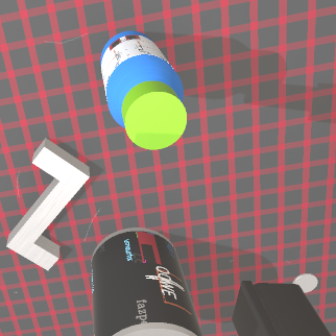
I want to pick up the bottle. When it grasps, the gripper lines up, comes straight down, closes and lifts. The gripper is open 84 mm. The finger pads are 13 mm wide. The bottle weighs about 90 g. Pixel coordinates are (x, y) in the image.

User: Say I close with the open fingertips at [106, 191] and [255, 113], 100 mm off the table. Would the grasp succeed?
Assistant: No
